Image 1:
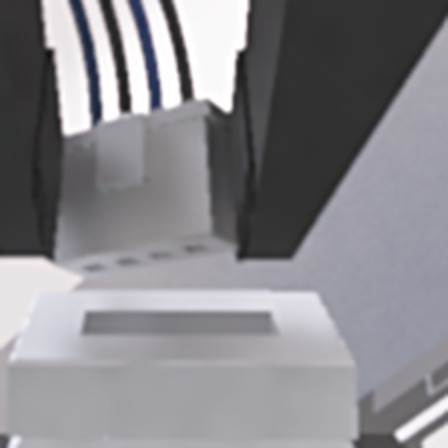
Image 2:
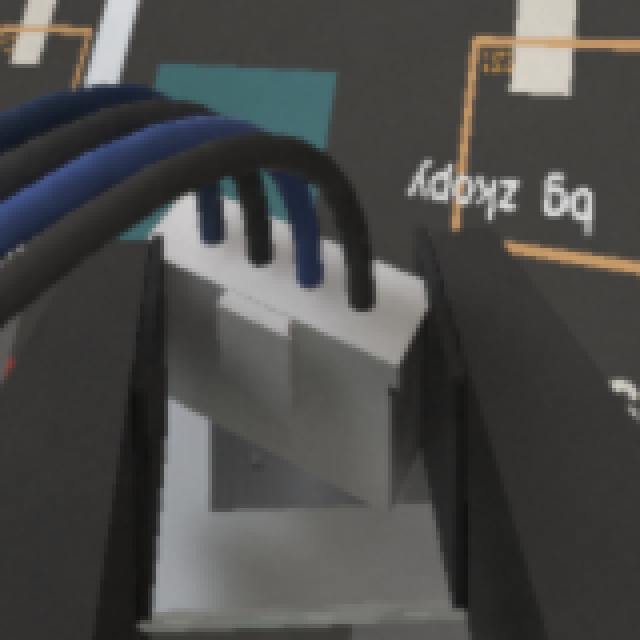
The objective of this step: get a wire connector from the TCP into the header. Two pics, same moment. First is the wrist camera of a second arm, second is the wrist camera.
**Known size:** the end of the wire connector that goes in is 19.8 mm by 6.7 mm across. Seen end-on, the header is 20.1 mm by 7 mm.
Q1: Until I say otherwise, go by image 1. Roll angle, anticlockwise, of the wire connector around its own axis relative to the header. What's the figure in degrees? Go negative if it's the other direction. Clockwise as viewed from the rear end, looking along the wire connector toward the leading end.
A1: -31
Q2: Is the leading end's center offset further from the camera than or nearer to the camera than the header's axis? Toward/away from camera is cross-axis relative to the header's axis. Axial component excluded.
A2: further
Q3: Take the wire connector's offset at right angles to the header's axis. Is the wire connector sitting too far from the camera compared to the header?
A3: Yes
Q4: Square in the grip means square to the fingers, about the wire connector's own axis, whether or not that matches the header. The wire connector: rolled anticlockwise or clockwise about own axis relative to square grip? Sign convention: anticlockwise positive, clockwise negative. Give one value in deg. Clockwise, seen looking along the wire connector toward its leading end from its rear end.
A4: -31
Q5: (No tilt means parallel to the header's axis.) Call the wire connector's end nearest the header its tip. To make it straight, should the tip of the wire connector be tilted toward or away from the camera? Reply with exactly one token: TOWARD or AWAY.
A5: AWAY
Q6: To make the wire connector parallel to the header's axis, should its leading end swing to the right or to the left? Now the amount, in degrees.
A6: 2 degrees left
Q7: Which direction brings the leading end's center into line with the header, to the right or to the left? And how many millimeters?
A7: 3.7 mm right
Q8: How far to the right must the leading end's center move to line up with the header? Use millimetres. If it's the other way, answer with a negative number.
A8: 3.7
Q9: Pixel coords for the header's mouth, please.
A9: (179, 322)
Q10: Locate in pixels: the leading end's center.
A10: (144, 258)
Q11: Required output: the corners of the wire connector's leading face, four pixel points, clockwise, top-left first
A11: (49, 266), (211, 234), (241, 250), (85, 279)
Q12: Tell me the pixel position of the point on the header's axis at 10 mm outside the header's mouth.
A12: (178, 222)
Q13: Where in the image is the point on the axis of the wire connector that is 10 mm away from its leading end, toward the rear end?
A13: (142, 165)
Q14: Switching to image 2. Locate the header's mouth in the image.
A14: (335, 451)
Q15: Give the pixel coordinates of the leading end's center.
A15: (290, 416)
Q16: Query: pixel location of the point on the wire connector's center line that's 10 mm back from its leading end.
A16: (286, 313)
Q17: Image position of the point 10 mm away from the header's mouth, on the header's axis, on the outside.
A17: (341, 431)
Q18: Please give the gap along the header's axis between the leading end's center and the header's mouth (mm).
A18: 5.9
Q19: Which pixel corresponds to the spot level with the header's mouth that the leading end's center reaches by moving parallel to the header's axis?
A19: (289, 429)
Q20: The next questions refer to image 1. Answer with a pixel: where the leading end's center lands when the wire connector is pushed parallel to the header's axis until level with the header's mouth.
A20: (143, 316)
